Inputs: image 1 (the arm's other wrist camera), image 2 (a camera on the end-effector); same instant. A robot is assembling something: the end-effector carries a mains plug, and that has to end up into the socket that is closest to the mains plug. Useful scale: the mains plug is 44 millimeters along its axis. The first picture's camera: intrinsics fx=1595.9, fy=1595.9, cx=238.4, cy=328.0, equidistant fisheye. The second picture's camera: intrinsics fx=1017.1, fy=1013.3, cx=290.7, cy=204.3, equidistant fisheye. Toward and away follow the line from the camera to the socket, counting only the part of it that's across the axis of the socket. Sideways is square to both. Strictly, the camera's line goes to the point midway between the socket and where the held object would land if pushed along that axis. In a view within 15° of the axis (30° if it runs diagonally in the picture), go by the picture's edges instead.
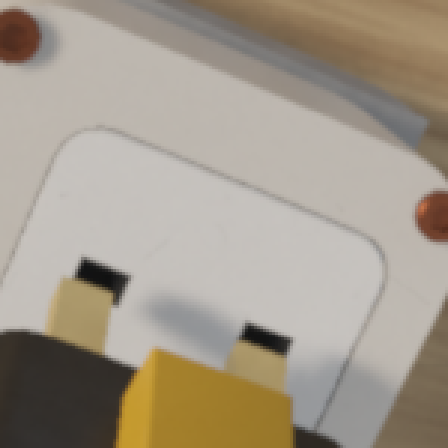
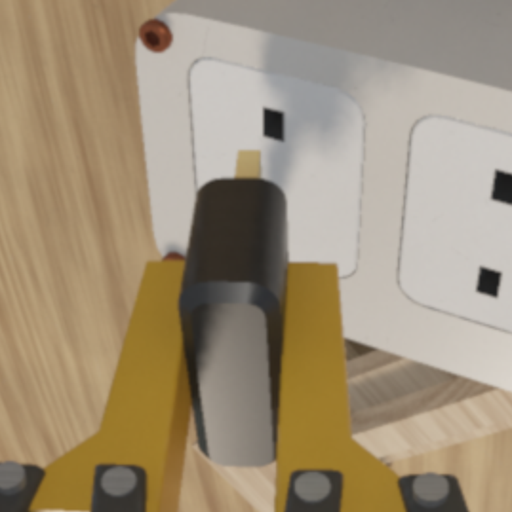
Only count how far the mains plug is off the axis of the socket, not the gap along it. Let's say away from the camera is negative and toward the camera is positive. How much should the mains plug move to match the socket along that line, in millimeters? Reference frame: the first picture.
-2.0 mm
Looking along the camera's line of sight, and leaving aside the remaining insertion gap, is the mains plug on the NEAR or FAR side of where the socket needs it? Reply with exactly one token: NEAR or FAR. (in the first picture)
NEAR
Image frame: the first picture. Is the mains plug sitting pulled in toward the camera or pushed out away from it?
Pulled in toward the camera, 2.0 mm.
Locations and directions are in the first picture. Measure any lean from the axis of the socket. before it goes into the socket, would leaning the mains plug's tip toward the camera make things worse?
yes
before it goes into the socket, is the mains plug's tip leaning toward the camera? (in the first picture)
yes
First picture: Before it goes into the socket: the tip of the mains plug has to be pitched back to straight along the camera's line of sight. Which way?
Away from the lens
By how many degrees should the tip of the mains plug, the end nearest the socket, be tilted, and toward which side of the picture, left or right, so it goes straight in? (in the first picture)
16° to the left
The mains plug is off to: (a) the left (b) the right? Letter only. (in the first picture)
a
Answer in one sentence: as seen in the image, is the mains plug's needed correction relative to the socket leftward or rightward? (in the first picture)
Its needed correction is rightward.
